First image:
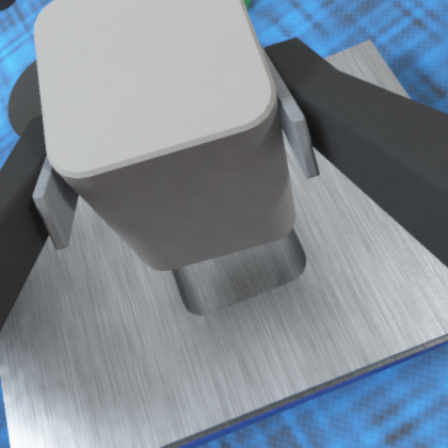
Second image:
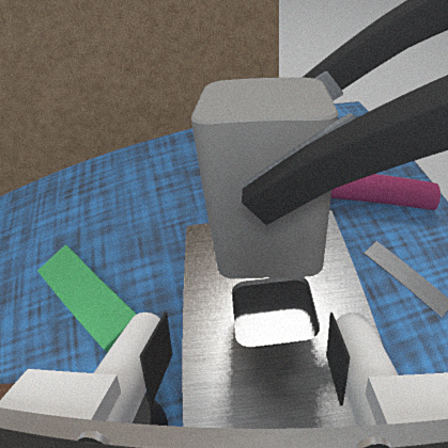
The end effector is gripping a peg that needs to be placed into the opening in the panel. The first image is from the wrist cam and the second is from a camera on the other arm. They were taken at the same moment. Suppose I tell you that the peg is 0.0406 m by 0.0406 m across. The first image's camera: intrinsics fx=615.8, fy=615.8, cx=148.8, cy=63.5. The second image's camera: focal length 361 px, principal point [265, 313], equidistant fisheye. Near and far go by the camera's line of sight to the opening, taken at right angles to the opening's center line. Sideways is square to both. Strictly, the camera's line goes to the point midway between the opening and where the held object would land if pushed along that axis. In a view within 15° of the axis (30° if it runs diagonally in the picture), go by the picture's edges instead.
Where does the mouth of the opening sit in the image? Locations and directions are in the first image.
[226, 235]
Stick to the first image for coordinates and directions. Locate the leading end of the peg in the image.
[203, 181]
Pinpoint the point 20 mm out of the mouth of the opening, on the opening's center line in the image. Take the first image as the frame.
[216, 214]
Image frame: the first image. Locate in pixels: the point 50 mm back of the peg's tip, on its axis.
[158, 87]
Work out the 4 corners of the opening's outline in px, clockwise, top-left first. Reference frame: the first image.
[148, 202], [259, 156], [314, 272], [188, 323]
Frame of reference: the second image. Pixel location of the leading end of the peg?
[269, 242]
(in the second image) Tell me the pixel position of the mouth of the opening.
[274, 308]
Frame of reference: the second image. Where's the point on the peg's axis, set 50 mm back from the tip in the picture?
[265, 130]
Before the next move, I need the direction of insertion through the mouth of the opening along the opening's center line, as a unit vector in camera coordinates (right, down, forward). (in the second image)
[0.04, 0.60, 0.80]
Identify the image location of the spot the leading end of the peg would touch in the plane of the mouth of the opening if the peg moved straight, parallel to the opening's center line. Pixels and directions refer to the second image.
[272, 307]
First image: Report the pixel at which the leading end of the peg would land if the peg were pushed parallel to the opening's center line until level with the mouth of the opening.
[227, 231]
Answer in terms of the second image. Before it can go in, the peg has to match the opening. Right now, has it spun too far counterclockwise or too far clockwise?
clockwise
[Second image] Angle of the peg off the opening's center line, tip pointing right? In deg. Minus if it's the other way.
0
